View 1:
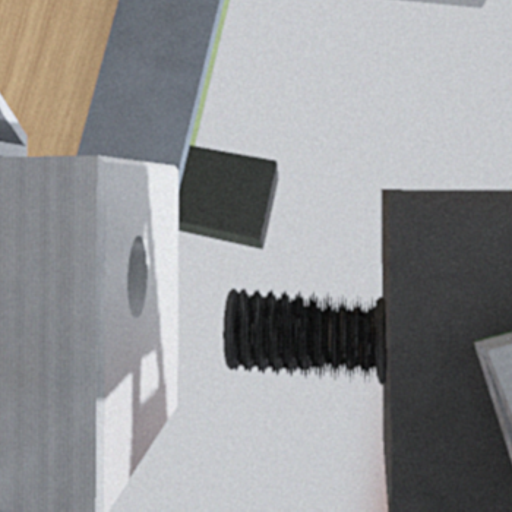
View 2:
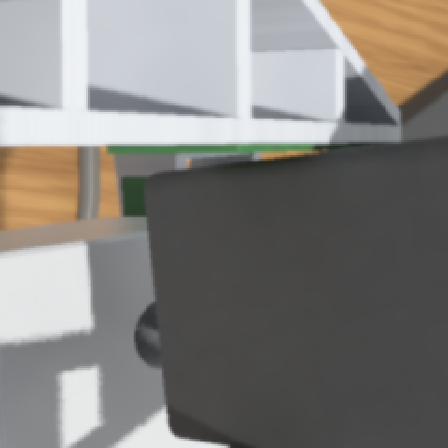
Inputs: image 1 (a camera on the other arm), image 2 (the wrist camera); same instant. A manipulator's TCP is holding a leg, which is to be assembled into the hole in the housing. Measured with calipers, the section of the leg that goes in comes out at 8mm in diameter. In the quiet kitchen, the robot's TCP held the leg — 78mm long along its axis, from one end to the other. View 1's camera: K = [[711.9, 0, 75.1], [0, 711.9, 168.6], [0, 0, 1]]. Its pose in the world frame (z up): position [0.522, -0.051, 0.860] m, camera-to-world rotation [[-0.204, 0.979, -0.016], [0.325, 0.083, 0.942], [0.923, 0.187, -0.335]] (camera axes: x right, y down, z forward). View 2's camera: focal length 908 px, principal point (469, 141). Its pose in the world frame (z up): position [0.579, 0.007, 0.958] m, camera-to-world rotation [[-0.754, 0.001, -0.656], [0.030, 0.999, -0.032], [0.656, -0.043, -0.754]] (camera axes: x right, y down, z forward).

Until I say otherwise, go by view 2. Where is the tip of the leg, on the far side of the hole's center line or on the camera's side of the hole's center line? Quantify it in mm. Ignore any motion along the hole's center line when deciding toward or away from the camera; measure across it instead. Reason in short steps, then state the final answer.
View 2: tip at (189, 284), hole at (166, 332)
View 1: tip at (229, 328), hole at (138, 276)
Let g be the gap along the axis, d the offset away from view 2's camera, and s the offset downward in view 2
s ≈ -6.2 mm
In view 2 it looks 1.3 mm out along the axis: 0.56 g + 0.82 d + 0.04 s = 1.3
In view 1 it looks 8.9 mm out along the axis: 0.97 g + 0.04 d + 0.24 s = 8.9
Solving: g = 10.9 mm, d = -5.6 mm
So: 5.6 mm to the camera's side
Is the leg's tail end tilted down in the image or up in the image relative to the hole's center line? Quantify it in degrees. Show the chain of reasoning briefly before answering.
Tip at (189, 284)
30 mm back along its center line: (368, 284)
If it were straight, that would be at (369, 300)
The difference has a component of 15.6 px up in the image
At about 10.19 px/mm, that's 15.6 / 10.19 = 1.5 mm
Its tail end leans asin(1.5 / 30) = 3° that way, so its tip points down in the image
So: 3° up
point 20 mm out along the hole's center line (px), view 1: (328, 286)
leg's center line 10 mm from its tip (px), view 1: (340, 337)
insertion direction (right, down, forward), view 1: [-0.95, 0.00, 0.33]
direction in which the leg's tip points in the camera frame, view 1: [-0.93, 0.01, 0.38]
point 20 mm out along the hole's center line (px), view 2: (265, 347)
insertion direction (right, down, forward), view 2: [-0.79, 0.04, 0.62]
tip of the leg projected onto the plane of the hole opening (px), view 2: (137, 279)
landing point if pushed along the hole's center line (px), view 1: (119, 320)
